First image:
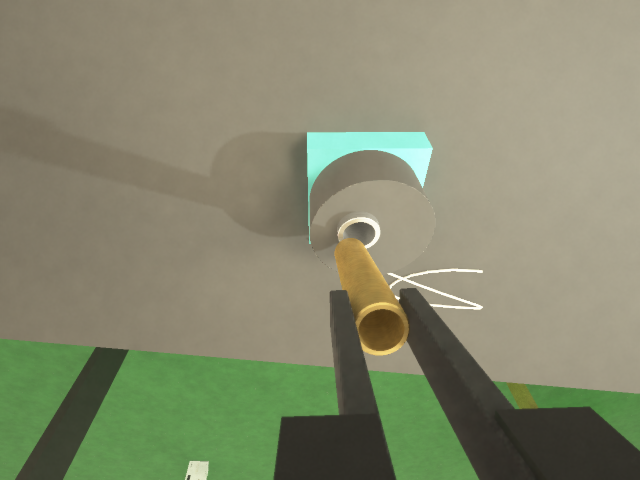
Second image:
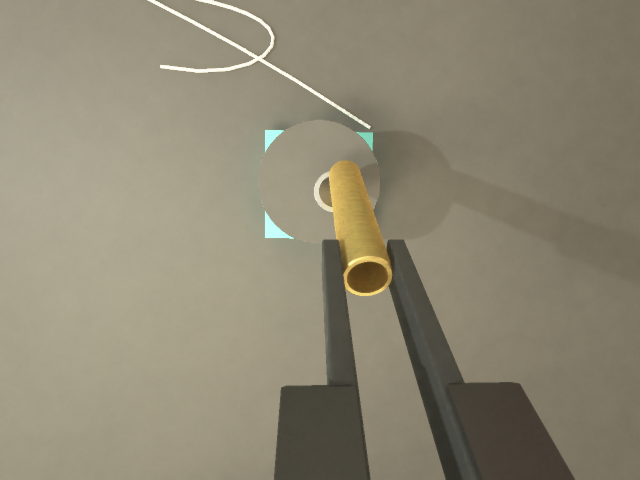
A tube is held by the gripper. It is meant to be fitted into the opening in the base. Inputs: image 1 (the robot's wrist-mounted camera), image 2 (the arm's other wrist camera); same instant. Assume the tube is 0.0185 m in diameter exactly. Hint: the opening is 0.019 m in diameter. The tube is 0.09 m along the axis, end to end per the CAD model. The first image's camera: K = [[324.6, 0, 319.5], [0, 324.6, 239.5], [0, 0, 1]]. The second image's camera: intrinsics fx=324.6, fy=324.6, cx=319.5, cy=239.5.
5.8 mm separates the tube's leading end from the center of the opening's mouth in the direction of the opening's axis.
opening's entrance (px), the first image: (359, 234)
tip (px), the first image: (350, 253)
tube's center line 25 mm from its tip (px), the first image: (355, 266)
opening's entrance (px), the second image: (334, 191)
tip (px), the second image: (344, 175)
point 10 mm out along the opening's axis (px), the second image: (335, 190)
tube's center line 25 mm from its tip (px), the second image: (348, 194)
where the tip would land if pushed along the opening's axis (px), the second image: (343, 176)
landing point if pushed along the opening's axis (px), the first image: (349, 246)
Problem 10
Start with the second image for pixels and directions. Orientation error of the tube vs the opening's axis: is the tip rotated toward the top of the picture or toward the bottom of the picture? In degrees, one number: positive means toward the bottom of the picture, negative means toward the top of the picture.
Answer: -28
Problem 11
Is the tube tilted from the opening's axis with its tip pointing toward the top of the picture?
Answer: yes
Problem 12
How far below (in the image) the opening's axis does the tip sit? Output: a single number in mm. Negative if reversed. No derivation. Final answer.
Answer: -8.9
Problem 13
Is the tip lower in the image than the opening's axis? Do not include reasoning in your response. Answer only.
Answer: no
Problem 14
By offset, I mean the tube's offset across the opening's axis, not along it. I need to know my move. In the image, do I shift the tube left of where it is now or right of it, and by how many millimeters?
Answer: Left of it, 5.3 mm
